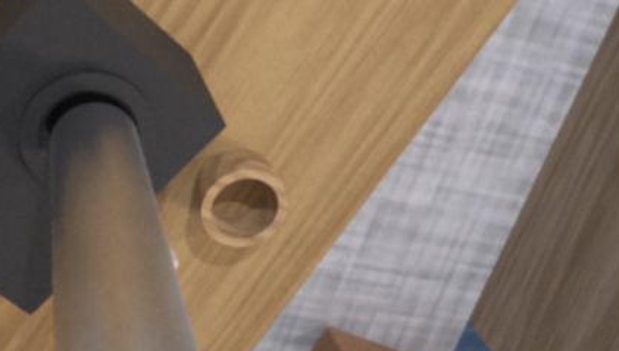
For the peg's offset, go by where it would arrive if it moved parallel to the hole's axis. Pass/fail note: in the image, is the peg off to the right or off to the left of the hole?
Off to the right
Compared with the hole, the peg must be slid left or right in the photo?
Left
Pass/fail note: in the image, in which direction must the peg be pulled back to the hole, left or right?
Left
